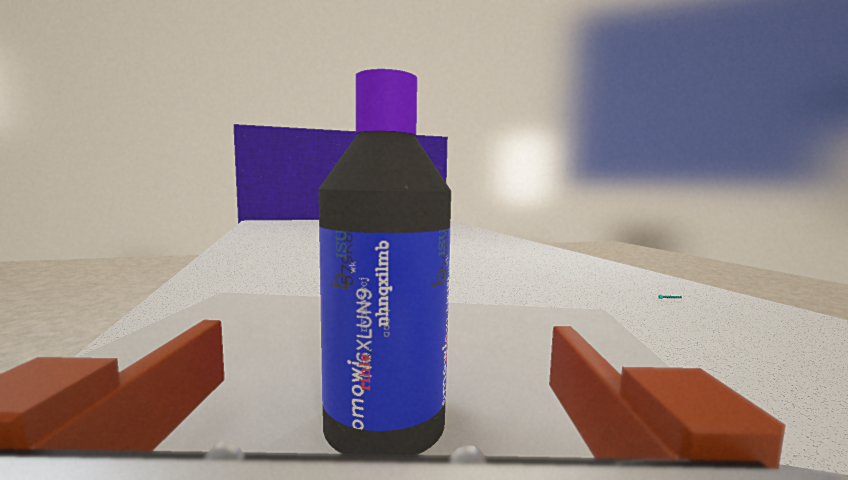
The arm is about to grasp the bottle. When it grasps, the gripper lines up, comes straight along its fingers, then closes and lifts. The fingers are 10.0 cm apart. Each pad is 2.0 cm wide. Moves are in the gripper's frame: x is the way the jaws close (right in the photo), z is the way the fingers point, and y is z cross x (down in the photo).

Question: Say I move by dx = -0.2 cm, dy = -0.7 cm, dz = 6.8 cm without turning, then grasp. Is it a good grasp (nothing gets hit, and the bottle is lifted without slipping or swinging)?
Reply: Yes

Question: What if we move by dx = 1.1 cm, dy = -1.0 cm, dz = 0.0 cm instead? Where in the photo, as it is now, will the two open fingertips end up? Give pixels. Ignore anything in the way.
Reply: (260, 317) and (587, 323)

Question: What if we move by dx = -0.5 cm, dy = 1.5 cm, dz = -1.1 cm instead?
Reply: (193, 413) and (541, 419)

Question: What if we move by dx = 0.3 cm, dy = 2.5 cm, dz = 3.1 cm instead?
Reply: (275, 375) and (528, 379)
